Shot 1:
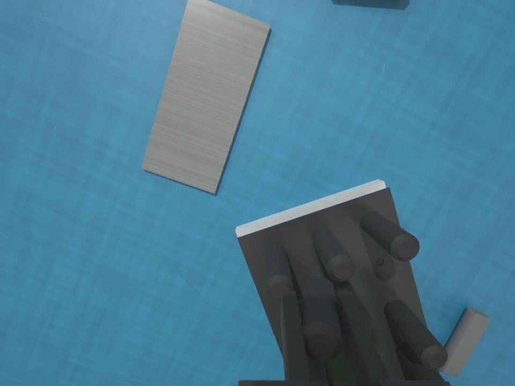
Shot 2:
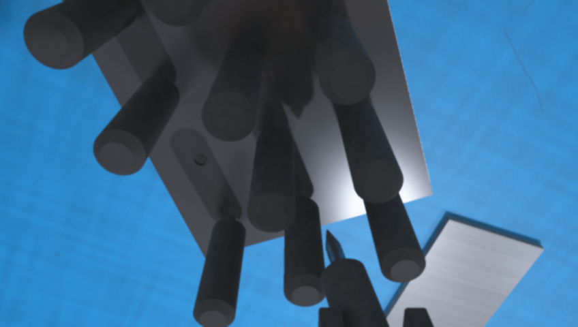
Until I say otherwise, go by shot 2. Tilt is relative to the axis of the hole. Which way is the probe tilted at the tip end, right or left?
Left
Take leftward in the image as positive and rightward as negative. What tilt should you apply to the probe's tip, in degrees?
-11°
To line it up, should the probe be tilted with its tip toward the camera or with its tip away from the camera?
Tilt it 5° with its tip away from the camera.
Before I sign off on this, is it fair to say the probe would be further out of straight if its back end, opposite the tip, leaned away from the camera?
Yes
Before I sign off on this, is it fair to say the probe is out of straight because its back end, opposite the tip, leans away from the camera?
Yes
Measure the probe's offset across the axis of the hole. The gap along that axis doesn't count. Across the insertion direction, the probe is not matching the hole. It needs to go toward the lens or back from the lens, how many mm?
Toward the lens, 1 mm.
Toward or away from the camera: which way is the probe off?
Away from the camera
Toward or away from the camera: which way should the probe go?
Toward the camera
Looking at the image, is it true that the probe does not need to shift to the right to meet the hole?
Yes
